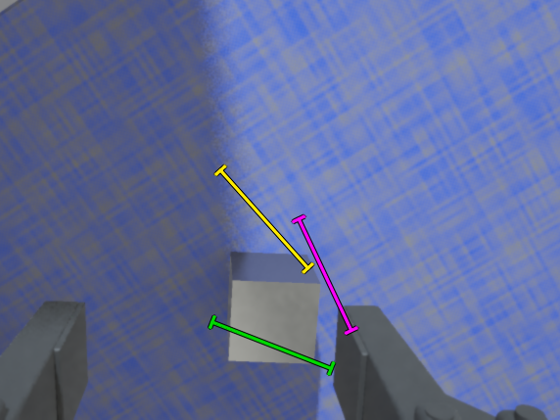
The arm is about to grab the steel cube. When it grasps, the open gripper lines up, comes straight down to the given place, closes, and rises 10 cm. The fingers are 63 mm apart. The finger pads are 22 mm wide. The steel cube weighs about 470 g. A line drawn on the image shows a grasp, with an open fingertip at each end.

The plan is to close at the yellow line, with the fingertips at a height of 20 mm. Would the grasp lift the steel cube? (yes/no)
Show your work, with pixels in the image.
Open fingertips: (220, 170) and (307, 268)
Way in: a finger hits the steel cube at (314, 283).
Answer: no
